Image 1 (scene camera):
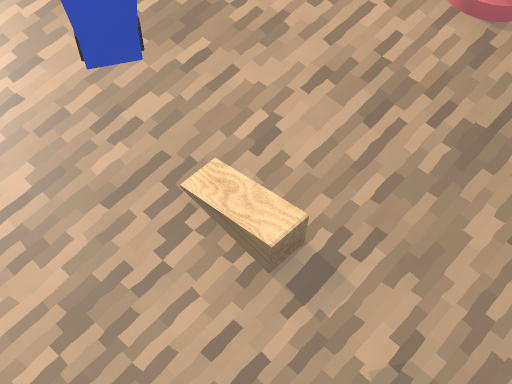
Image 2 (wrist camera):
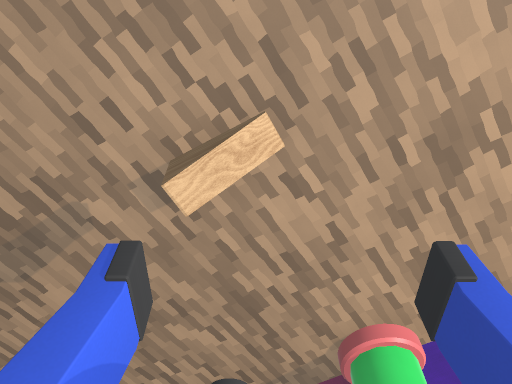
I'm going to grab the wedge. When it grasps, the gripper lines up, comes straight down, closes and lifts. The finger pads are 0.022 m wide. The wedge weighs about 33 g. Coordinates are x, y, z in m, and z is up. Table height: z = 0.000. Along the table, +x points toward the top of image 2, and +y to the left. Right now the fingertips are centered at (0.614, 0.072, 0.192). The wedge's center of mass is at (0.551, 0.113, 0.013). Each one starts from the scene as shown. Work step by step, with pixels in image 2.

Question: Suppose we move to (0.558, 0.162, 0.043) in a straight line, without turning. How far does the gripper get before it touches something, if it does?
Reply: Path of the gripper's tip: (285, 272) to (134, 179)
Height above the table: 0.192 m to 0.043 m
Nothing is in the way.
Answer: All the way

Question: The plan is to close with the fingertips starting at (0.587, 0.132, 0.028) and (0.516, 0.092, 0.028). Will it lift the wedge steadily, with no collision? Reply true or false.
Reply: Open fingertips: (178, 131) and (239, 217)
Their height above the table: 0.028 m
Way in: clear.
The fingers overlap it by 0.002 m from their tips.
Width at the pads: 0.030 m
Once gripped, the pads press on it head-on.
Weight: about 33 g
Center of mass: (212, 167), 0.008 m horizontally from the middle of where it's gripped
The pads can hold that.
Answer: true

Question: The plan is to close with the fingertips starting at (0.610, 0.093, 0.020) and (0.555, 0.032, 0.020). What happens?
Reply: Open fingertips: (235, 94) and (320, 166)
Their height above the table: 0.020 m
Way in: clear.
Between the pads: nothing. They close 0.012 m short of it.
Answer: The fingers miss it, and close on air.

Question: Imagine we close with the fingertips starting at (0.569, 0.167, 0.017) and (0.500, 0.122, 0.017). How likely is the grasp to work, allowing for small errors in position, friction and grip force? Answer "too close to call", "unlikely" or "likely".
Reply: Open fingertips: (135, 148) and (204, 224)
Their height above the table: 0.017 m
Way in: clear.
The fingers overlap it by 0.021 m from their tips.
Width at the pads: 0.031 m
Once gripped, the pads press on it head-on.
Weight: about 33 g
Center of mass: (212, 167), 0.029 m horizontally from the middle of where it's gripped
The pads can hold that.
Answer: likely

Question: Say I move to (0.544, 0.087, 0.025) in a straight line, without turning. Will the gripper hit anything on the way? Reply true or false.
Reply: Path of the gripper's tip: (285, 272) to (246, 183)
Height above the table: 0.192 m to 0.025 m
After 0.169 m, a finger hits the wedge at (176, 198).
Answer: true

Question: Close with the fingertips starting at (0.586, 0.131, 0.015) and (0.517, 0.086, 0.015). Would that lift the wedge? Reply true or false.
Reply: Open fingertips: (183, 125) and (247, 205)
Their height above the table: 0.015 m
Way in: clear.
The fingers overlap it by 0.015 m from their tips.
Width at the pads: 0.032 m
Once gripped, the pads press on it head-on.
Weight: about 33 g
Center of mass: (212, 167), 0.003 m horizontally from the middle of where it's gripped
The pads can hold that.
Answer: true

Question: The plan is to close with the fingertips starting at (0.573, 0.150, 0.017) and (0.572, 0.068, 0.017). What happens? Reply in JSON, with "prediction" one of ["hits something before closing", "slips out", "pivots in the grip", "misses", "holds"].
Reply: Open fingertips: (157, 143) and (272, 143)
Their height above the table: 0.017 m
Way in: clear.
The fingers overlap it by 0.011 m from their tips.
They meet a corner or a slope.
That's too steep for friction to hold.
Answer: {"prediction": "slips out"}

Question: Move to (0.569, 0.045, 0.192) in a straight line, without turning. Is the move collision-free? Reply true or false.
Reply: Path of the gripper's tip: (285, 272) to (353, 365)
Height above the table: 0.192 m to 0.192 m
Nothing is in the way.
Answer: true
